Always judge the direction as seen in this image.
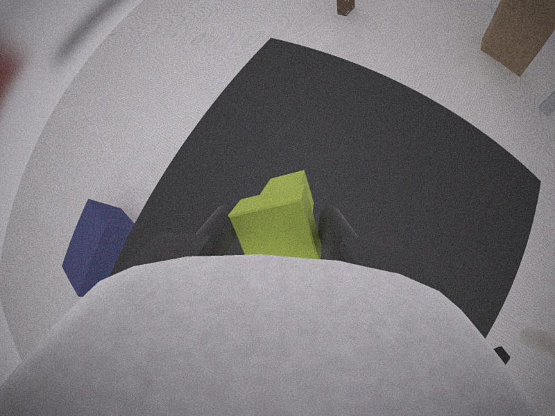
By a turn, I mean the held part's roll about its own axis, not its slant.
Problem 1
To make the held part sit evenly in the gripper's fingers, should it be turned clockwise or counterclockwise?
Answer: clockwise
